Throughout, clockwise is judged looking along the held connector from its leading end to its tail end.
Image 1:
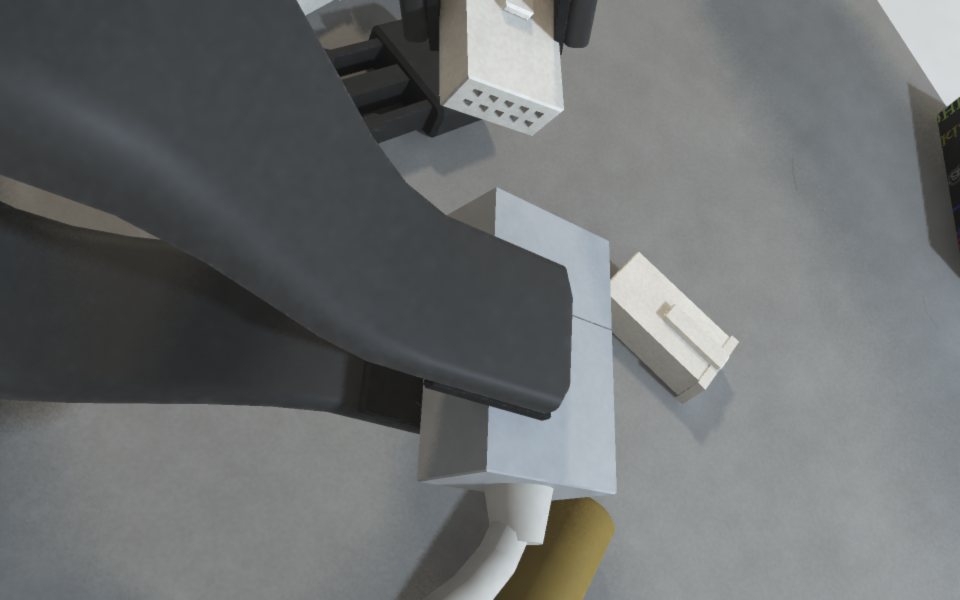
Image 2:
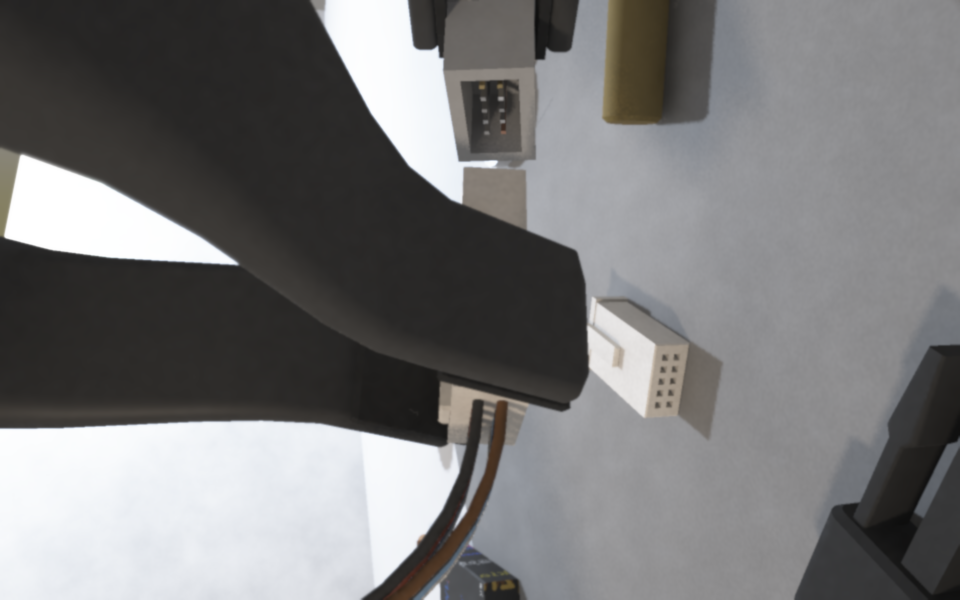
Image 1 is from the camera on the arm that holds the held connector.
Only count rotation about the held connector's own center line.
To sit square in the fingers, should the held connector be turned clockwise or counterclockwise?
counterclockwise
